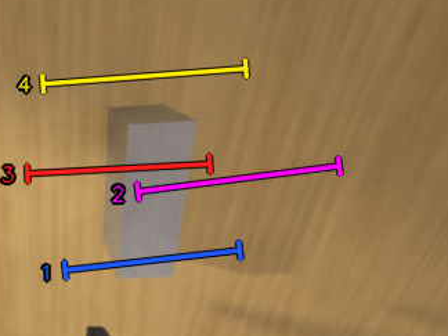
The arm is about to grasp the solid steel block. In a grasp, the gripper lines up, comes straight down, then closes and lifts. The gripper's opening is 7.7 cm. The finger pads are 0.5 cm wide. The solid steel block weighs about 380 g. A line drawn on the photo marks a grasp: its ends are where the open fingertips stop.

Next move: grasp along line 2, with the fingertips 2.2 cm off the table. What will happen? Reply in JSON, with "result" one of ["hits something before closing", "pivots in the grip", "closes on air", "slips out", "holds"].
{"result": "hits something before closing"}
